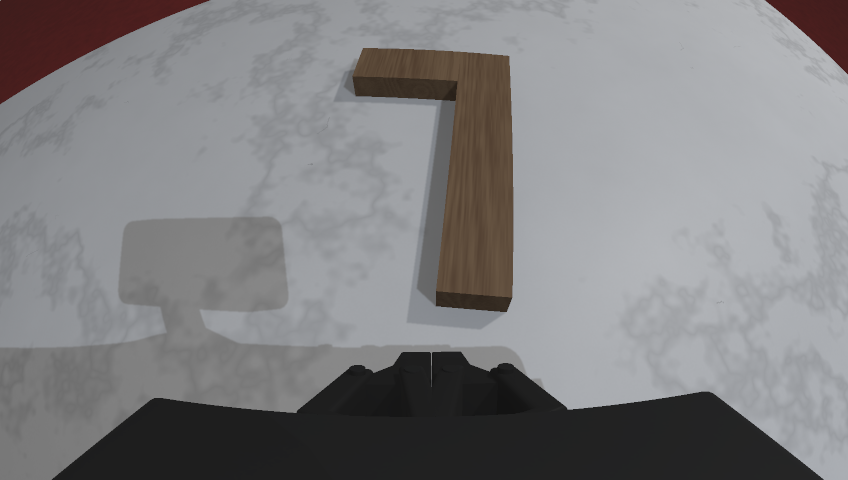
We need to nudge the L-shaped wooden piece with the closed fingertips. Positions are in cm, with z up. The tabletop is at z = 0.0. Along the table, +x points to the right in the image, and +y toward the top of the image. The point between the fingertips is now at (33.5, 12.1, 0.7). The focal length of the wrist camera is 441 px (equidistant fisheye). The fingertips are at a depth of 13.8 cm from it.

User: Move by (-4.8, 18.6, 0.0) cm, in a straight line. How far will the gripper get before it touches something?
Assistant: About 2.2 cm
